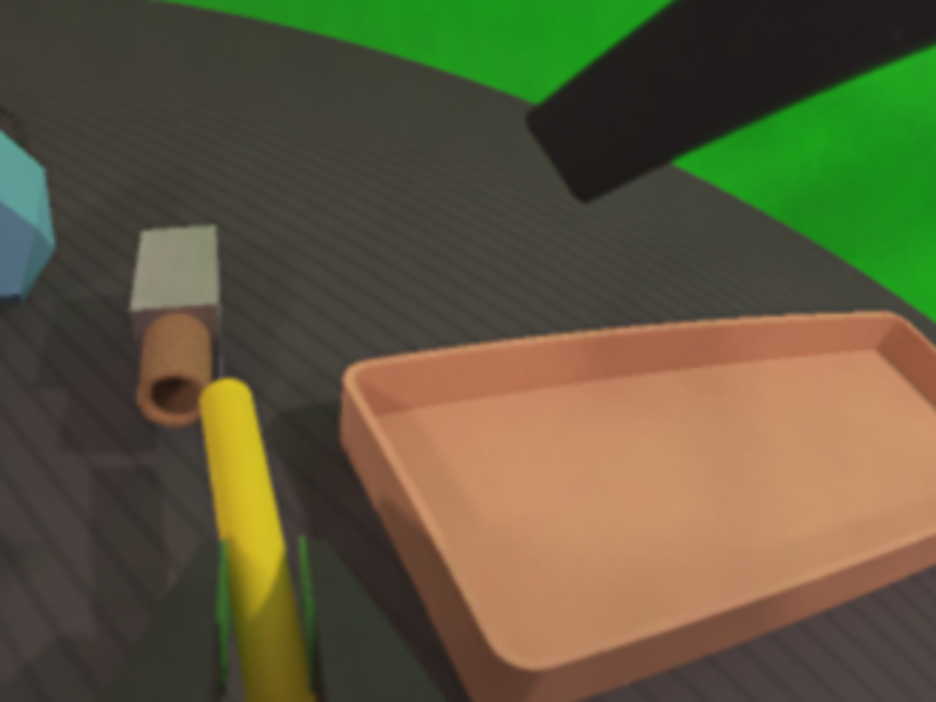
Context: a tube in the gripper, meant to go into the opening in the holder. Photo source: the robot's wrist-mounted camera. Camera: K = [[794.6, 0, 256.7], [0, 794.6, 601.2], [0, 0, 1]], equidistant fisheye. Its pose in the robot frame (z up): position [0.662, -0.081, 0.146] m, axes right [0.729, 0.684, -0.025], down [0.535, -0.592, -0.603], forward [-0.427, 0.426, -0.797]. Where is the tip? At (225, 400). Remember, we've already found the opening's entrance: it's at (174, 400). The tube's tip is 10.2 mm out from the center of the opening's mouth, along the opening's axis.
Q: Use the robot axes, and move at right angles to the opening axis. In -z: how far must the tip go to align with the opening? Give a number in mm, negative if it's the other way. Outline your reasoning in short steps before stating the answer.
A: Move right ≈ -12.7 mm, along [0.69, 0.72, -0.08]
Move away from the camera ≈ 8.1 mm, along [-0.06, -0.06, -1.00]
z: -12.7 × -0.08 + 8.1 × -1.0 = -7.1 mm
Answer: +7.1
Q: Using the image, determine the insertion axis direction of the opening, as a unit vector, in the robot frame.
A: [-0.72, 0.70, 0.00]
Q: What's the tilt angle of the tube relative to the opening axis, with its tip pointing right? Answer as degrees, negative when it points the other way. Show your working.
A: Tip at (225, 400)
50 mm back along its center line: (254, 556)
If it were straight, that would be at (231, 558)
The difference has a component of 23.3 px right
At about 5.07 px/mm, that's 23.3 / 5.07 = 4.6 mm
Its tail end leans asin(4.6 / 50) = 5° that way, so its tip points left
Answer: -5
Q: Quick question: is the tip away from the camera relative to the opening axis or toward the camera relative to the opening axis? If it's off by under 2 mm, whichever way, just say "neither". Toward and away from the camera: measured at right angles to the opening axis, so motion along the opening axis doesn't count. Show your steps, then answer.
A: Tip at (225, 400), opening at (174, 400)
Gap along the axis ≈ 10.2 mm
Pushed straight in, it lands at (224, 375)
Its miss has a component of 25.3 px toward the camera
Scale that way ≈ 3.11 px/mm
Offset = 25.3 / 3.11 = 8.1 mm
Answer: toward
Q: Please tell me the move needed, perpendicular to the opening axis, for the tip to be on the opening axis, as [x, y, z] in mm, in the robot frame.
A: [-9.3, -9.6, -7.1]
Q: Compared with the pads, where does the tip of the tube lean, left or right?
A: left
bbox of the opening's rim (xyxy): [149, 380, 198, 418]
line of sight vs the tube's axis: 39 degrees
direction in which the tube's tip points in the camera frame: [-0.14, -0.79, 0.60]
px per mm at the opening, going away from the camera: 3.0
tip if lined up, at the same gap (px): (173, 425)
